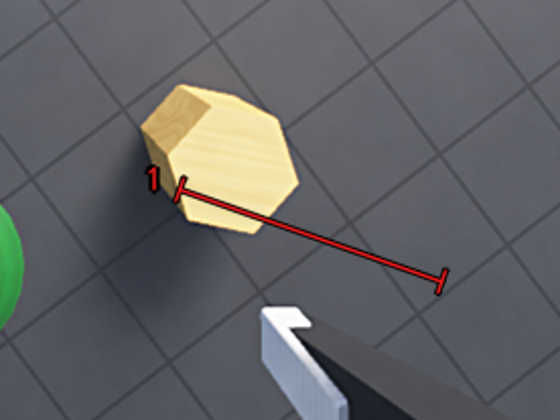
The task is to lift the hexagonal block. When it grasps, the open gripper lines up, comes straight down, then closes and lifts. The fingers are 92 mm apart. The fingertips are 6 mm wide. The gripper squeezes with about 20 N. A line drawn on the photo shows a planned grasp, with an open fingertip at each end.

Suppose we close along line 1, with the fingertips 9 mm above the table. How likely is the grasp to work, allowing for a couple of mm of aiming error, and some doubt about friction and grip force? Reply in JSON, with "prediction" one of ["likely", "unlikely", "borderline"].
{"prediction": "unlikely"}
